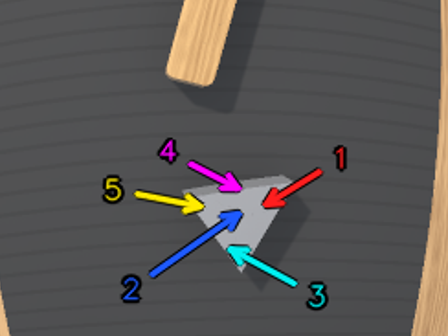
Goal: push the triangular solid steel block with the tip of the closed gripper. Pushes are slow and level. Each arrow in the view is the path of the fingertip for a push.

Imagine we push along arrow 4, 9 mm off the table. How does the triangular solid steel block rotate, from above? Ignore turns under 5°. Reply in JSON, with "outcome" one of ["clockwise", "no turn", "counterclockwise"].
{"outcome": "clockwise"}
